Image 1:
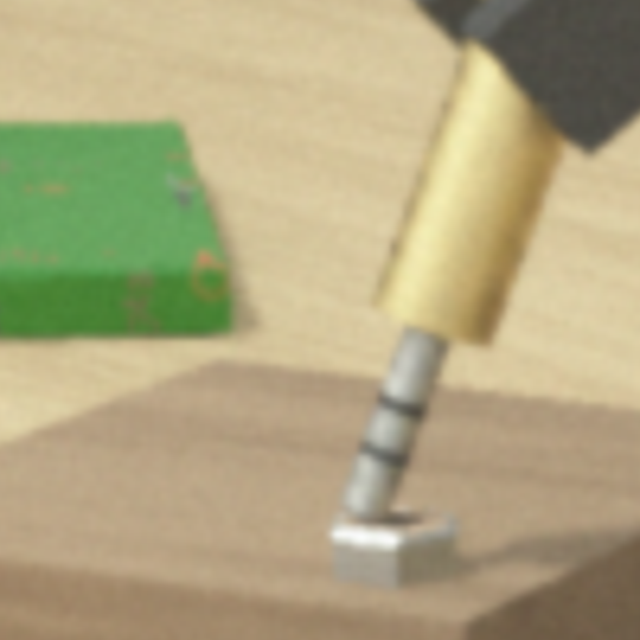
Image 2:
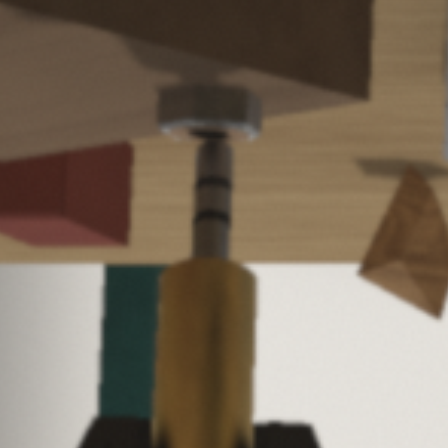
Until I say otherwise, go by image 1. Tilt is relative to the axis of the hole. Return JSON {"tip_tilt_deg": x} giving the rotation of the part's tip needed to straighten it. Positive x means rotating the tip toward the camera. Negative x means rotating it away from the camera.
{"tip_tilt_deg": -5}

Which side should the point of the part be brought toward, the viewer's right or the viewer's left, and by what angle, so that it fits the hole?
The viewer's right, 20°

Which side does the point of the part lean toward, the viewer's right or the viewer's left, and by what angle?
The viewer's left, 20°

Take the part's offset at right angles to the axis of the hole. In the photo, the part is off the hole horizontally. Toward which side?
The left side

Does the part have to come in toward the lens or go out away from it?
out
